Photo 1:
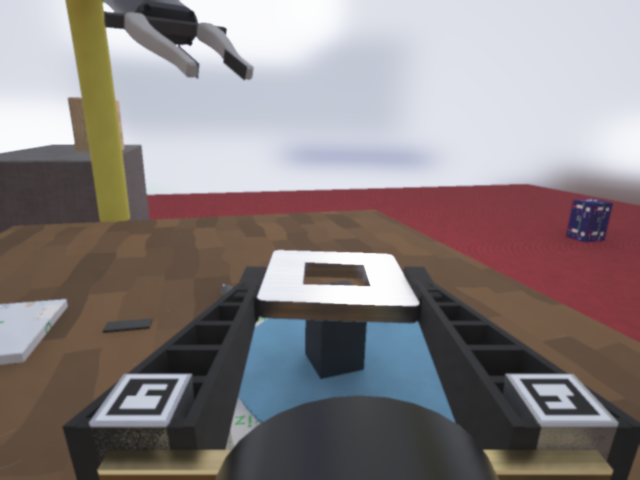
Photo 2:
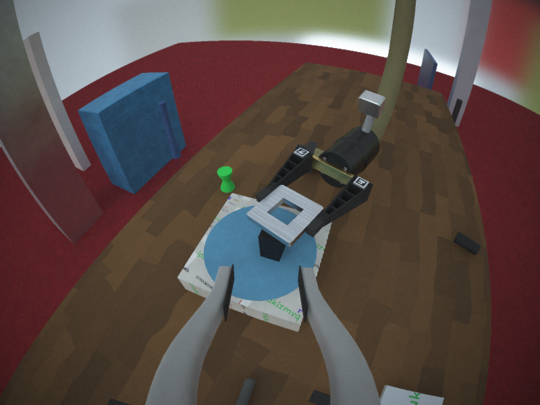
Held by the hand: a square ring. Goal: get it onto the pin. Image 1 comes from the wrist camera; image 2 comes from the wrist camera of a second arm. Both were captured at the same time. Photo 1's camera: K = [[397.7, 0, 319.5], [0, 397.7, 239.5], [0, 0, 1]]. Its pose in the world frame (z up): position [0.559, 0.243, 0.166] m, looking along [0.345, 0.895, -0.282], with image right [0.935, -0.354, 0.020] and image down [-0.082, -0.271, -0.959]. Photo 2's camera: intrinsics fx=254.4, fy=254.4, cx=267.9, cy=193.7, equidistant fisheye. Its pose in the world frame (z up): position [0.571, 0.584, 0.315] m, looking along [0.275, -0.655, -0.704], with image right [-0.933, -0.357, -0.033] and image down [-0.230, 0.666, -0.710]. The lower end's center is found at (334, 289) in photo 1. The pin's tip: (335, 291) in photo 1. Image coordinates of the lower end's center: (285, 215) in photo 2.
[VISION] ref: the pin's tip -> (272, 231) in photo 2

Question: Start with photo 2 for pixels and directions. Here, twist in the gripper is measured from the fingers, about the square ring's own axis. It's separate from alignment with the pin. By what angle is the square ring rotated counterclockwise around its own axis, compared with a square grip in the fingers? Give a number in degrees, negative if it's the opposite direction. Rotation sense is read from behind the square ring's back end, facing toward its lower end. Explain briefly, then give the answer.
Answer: Across its lower end, its midline runs from (264, 202) to (307, 229)
Square in the fingers, that would run from (264, 202) to (307, 229)
So it's rolled about 0°
So: 0
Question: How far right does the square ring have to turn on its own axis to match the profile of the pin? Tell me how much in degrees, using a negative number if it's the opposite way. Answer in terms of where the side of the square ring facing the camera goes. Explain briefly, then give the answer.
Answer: Across its lower end, its midline runs from (264, 202) to (307, 229)
Matched to the pin, that would run from (259, 209) to (312, 222)
So it's rolled about 21° left
So: 21
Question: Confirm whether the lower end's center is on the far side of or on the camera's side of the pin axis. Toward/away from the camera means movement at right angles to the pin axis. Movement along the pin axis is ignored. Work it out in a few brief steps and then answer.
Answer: Photo 2: lower end at (285, 215), pin at (272, 231)
Photo 1: lower end at (334, 289), pin at (335, 291)
Let g be the gap along the axis, d the offset away from photo 2's camera, and s the offset to the right in photo 2
s ≈ 14.9 mm
In photo 2 it looks 17.8 mm out along the axis: 0.6 g + 0.8 d - 0.03 s = 17.8
In photo 1 it looks 1.1 mm out along the axis: 0.92 g - 0.29 d - 0.28 s = 1.1
Solving: g = 10.4 mm, d = 15.0 mm
So: far side
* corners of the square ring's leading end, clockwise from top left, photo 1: (274, 264), (390, 268), (418, 324), (256, 318)
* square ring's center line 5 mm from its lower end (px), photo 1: (335, 279)
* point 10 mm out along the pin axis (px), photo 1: (336, 274)
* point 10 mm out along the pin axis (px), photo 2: (272, 226)
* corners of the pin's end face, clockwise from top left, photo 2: (266, 220), (286, 226), (279, 242), (258, 236)
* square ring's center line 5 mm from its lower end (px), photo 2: (285, 212)
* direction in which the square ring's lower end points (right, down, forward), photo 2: [0.05, 0.71, 0.70]
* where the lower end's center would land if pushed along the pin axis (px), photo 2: (285, 221)
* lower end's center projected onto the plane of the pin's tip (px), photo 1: (334, 309)
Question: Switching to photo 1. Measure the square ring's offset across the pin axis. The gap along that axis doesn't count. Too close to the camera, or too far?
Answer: Too close.
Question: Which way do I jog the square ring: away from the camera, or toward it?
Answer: away
